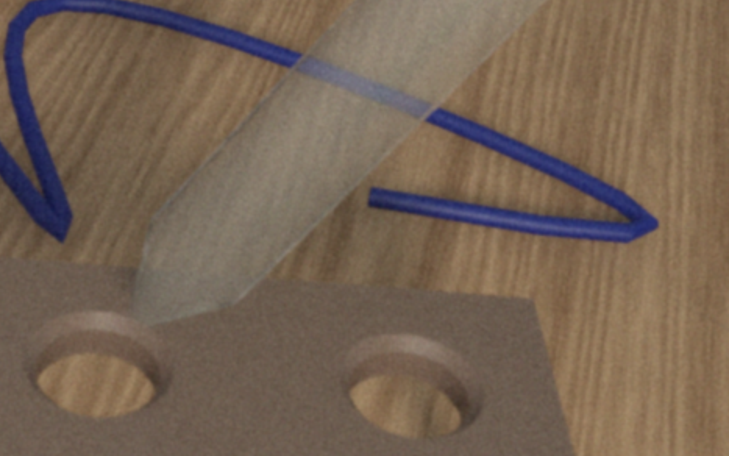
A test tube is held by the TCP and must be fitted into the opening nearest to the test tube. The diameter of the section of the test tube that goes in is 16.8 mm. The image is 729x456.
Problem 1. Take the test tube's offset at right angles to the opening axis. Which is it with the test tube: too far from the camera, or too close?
Too far from the camera, 3.5 mm.

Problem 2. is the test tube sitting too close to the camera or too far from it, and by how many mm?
too far from the camera, 3.5 mm

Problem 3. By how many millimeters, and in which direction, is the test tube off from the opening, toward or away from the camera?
3.5 mm away from the camera

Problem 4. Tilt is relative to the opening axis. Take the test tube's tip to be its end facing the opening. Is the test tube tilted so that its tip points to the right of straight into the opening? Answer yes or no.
no

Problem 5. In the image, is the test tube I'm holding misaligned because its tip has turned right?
No

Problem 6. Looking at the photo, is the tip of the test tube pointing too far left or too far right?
It's pointing too far left.

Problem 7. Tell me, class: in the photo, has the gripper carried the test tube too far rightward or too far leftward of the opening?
It has carried it too far rightward.

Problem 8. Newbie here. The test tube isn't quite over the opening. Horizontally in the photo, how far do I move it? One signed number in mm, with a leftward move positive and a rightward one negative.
+5.1 mm

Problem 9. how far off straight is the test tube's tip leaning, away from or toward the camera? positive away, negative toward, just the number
+7°

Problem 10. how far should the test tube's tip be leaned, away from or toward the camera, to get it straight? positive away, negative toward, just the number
-7°

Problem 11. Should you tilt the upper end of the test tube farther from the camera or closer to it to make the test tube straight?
farther
